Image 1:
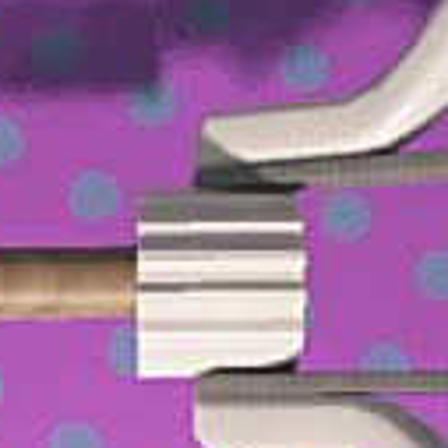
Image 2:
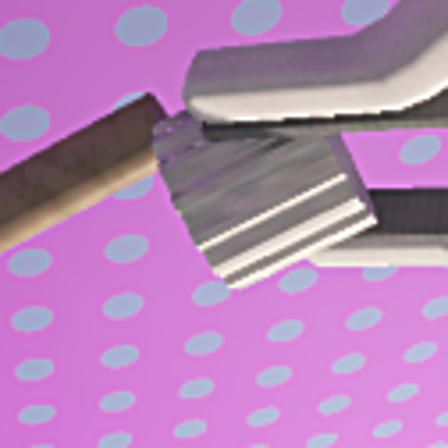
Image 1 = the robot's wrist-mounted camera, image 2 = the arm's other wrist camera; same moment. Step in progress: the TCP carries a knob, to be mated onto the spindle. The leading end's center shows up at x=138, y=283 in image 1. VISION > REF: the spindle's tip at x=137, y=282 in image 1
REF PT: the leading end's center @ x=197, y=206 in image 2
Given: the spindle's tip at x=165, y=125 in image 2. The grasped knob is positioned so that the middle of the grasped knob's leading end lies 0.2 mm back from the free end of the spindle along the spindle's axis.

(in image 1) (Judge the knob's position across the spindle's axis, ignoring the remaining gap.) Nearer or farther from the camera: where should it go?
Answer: farther
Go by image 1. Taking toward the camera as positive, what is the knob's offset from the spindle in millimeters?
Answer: 12 mm
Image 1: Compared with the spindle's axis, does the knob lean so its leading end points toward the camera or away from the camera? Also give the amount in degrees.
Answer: 0°
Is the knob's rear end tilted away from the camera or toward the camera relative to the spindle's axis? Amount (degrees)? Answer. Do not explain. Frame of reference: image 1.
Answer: 0°
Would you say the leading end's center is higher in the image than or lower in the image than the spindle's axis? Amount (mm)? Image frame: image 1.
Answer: 0 mm
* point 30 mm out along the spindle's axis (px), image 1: x=386, y=283
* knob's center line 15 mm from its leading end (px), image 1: x=275, y=282
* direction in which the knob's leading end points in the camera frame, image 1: [-1.00, 0.01, 0.01]
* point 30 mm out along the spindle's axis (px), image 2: x=399, y=6
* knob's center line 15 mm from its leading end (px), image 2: x=318, y=145
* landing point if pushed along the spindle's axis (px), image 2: x=195, y=207
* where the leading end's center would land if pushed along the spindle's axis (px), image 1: x=136, y=283
